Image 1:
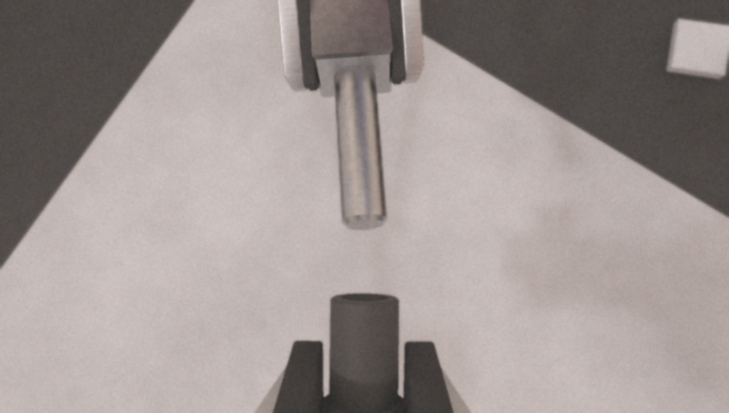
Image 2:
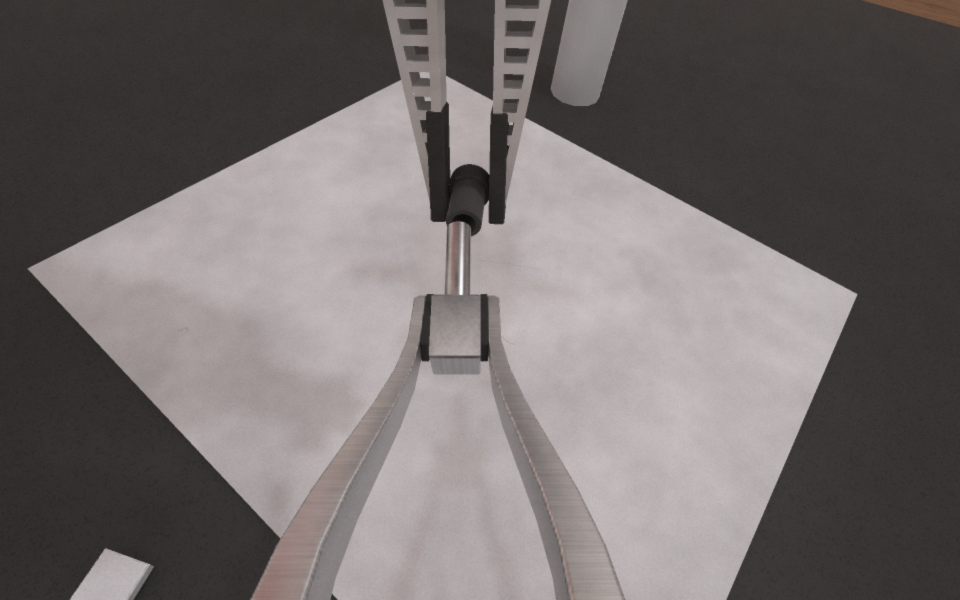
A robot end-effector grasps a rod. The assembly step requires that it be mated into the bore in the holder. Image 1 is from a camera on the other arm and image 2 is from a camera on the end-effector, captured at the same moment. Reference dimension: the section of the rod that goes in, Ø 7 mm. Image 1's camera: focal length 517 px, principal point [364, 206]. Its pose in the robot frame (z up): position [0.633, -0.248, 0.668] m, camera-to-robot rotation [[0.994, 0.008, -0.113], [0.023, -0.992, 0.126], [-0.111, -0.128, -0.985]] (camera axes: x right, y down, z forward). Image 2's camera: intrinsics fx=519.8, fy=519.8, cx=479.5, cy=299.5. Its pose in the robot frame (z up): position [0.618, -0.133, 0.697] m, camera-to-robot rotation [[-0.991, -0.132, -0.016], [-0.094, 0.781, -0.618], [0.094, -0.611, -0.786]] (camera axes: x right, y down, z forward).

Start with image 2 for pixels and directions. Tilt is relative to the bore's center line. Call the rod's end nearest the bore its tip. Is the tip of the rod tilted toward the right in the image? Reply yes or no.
no
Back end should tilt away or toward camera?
toward
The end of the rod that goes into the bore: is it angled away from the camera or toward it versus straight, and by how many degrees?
Toward the camera, 15°
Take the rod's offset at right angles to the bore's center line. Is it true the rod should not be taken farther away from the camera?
No
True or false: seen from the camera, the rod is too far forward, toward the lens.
True
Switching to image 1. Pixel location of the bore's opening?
[364, 297]
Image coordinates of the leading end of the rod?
[364, 224]
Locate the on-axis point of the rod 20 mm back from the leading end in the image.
[356, 106]
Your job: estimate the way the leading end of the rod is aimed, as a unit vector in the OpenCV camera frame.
[0.07, 0.95, -0.31]
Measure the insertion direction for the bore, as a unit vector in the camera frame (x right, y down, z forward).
[-0.01, 1.00, -0.03]
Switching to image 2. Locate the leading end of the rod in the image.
[458, 227]
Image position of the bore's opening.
[463, 224]
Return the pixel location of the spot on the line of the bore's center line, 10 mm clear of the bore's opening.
[460, 244]
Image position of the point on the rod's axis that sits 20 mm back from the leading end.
[457, 287]
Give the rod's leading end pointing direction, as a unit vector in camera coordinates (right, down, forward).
[0.00, -0.88, 0.47]
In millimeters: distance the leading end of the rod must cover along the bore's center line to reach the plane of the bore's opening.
12 mm
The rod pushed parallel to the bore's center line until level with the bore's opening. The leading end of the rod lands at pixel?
[463, 202]
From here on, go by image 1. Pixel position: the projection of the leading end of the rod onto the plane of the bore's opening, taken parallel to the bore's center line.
[363, 305]
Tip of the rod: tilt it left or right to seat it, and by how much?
Left by 5°
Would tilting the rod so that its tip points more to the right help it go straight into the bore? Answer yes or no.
no
